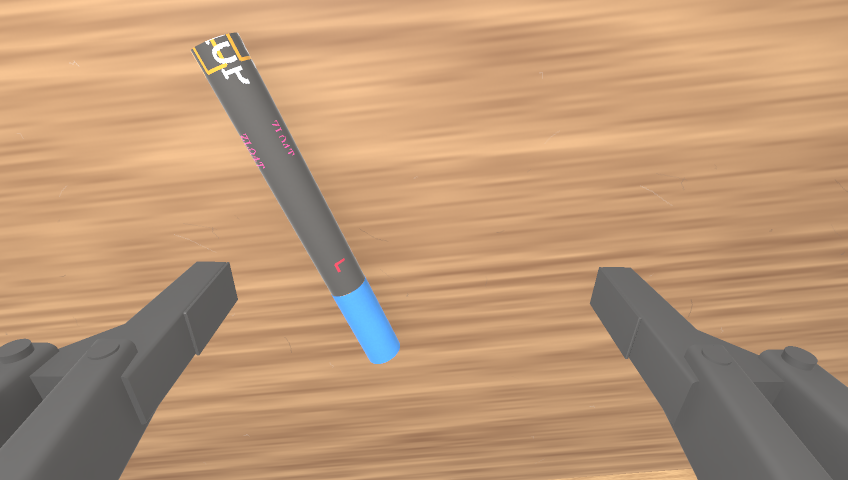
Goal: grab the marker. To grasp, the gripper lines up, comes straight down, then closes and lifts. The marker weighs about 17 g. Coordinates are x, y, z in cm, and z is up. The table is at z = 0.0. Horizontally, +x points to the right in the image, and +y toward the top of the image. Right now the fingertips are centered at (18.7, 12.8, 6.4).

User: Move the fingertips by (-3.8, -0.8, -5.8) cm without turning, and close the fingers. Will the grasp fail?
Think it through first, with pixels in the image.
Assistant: Open fingertips: (203, 218) and (440, 222)
Their height above the table: 0.6 cm
Way in: clear.
The fingers overlap it by 1.0 cm from their tips.
Width at the pads: 2.1 cm
Once gripped, the pads press on it head-on.
Weight: about 17 g
Center of mass: (316, 226), 0.2 cm horizontally from the middle of where it's gripped
The pads can hold that.
Answer: No.

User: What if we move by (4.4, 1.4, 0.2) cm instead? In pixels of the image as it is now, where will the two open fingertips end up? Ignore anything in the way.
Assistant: (400, 234) and (784, 240)

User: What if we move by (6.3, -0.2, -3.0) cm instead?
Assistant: (464, 235) and (744, 240)
